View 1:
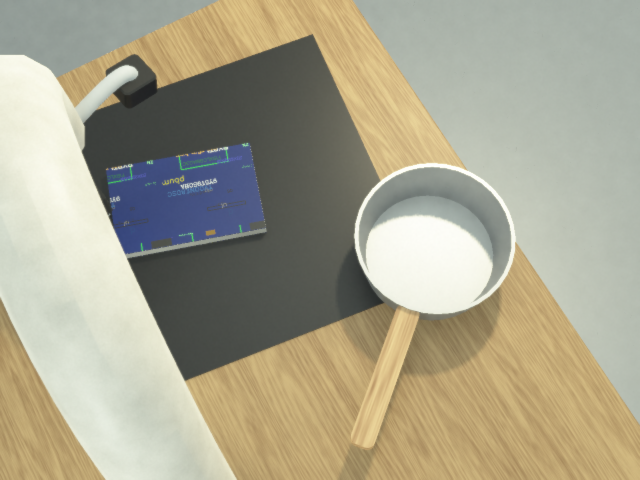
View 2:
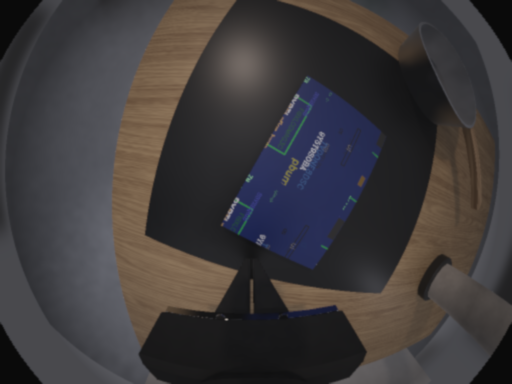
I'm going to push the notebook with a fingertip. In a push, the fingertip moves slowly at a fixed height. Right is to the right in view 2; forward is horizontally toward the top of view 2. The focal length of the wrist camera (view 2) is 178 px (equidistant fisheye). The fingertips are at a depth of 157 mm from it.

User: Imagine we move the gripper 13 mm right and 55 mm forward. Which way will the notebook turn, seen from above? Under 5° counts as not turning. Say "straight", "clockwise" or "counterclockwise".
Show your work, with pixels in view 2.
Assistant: The push goes from [251, 263] to [265, 206].
In view 2, it goes mostly up.
The center of mass is at [313, 175].
The push's line passes left of the center of mass.
Pushing up, left of the center of mass, turns it clockwise.
Answer: clockwise
